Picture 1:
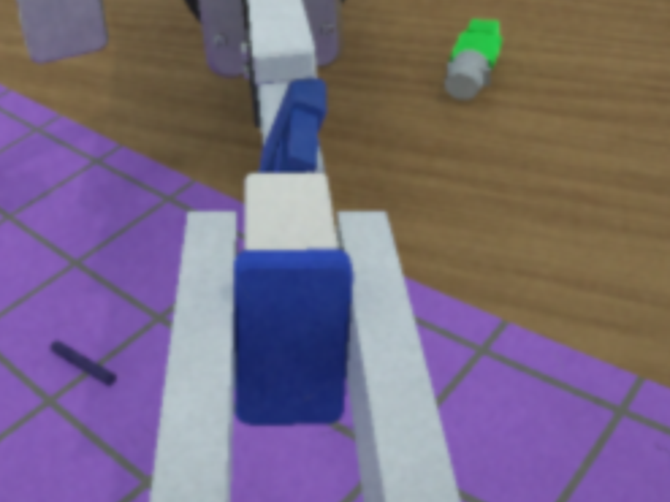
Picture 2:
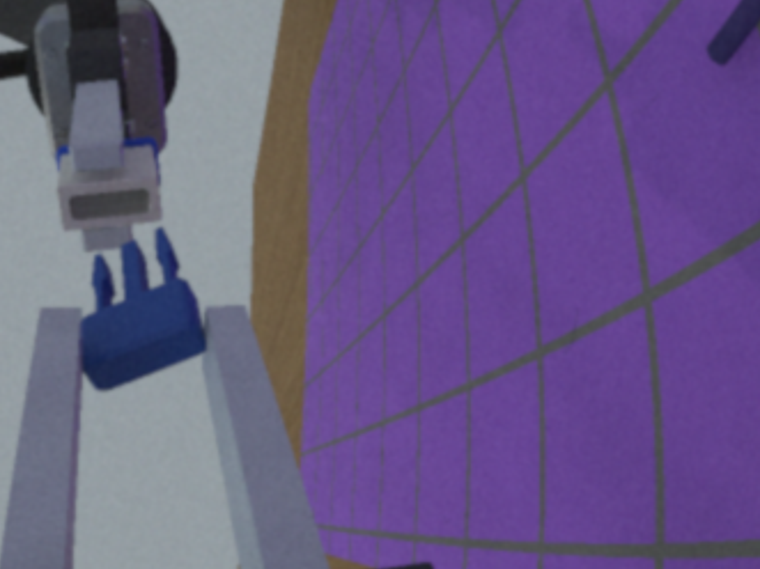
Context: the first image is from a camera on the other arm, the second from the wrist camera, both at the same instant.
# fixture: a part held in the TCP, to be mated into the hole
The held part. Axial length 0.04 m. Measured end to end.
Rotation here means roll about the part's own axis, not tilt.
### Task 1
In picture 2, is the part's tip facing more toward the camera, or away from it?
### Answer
Away
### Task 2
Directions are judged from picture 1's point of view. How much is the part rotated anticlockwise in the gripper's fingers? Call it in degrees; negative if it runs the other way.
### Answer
-25
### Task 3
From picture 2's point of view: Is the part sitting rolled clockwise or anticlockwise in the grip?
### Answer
Anticlockwise
